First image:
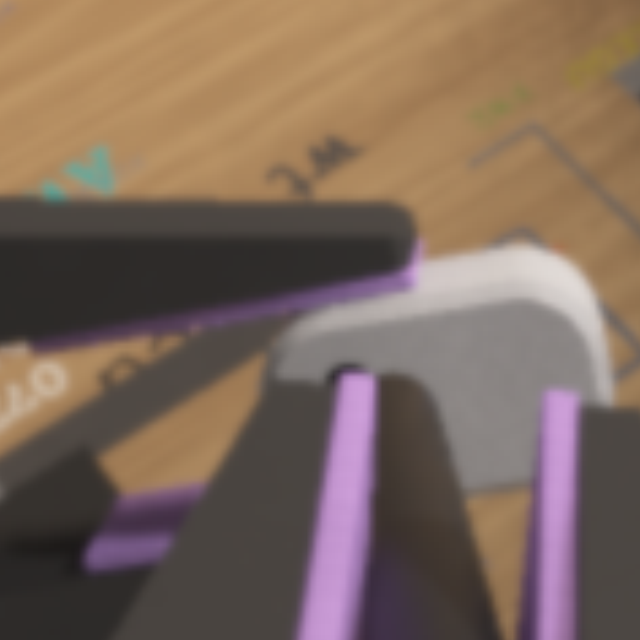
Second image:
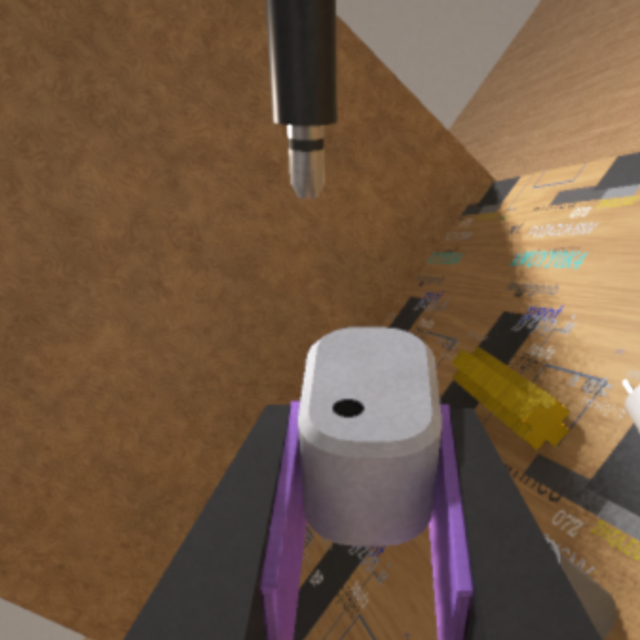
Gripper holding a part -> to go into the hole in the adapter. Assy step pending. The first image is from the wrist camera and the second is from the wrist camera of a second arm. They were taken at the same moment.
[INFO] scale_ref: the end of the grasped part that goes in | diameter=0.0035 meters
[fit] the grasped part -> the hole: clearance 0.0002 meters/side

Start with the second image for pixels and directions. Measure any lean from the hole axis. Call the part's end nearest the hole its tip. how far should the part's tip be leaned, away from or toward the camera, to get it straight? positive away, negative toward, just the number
+6°
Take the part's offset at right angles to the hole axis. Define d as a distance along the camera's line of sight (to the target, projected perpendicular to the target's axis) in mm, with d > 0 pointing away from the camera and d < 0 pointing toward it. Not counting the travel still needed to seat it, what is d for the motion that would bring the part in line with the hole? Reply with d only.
-6
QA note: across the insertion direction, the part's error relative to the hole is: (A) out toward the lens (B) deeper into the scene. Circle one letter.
B
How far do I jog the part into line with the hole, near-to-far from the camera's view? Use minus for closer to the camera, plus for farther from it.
-6 mm
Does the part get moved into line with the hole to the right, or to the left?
right
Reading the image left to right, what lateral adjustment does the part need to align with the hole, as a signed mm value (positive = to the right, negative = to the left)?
+4 mm
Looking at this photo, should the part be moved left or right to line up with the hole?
It should be moved right.
